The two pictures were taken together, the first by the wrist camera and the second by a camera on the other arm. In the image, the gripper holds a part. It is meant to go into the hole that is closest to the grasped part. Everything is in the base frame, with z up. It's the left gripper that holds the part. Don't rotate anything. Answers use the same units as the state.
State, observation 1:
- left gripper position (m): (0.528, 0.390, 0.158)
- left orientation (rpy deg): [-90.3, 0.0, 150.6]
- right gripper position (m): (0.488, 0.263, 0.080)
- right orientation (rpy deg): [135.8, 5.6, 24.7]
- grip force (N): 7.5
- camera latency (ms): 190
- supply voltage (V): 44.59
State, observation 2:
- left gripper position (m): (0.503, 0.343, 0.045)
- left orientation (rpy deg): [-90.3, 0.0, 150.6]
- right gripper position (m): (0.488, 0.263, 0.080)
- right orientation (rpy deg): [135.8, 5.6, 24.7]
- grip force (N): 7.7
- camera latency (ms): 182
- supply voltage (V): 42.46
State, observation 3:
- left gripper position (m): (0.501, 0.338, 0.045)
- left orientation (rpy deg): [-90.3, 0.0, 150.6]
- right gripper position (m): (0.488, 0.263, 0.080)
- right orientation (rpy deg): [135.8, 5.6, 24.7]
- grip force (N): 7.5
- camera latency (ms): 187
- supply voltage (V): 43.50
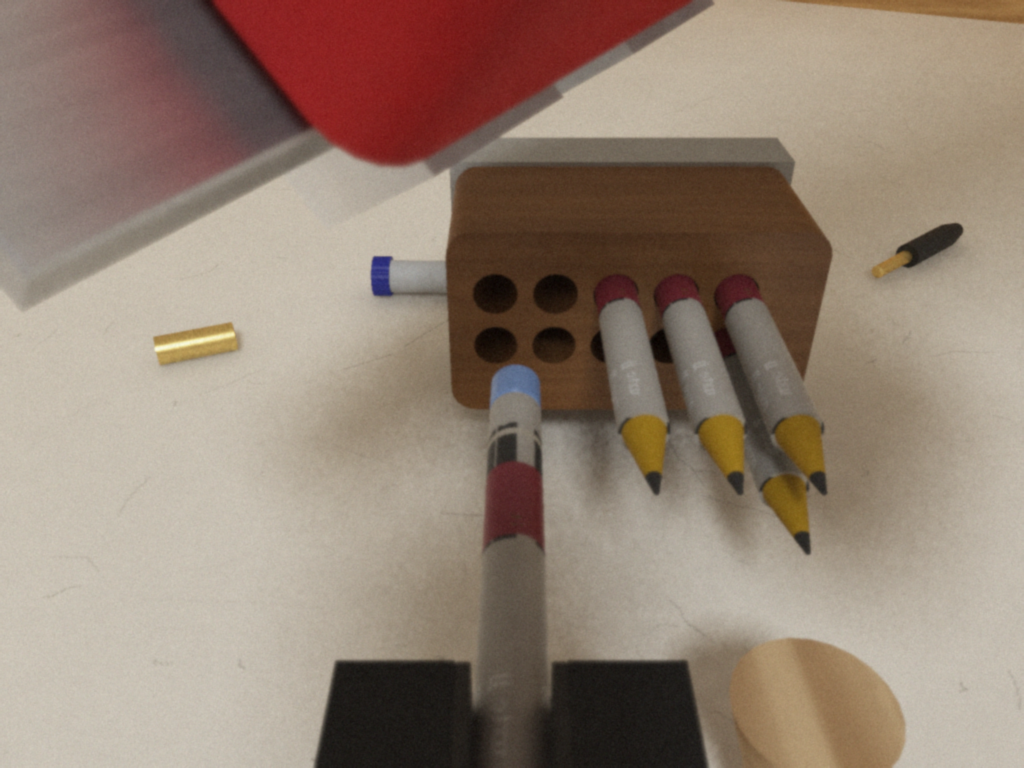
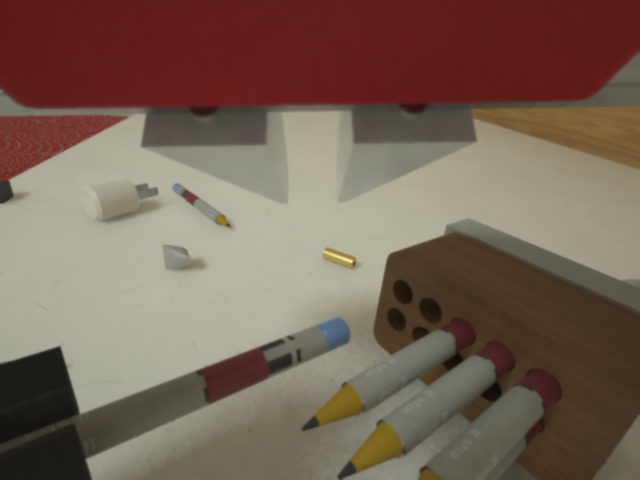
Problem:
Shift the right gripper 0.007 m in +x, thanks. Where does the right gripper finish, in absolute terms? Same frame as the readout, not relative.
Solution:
(0.495, 0.263, 0.080)
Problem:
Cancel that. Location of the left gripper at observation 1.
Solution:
(0.528, 0.390, 0.158)
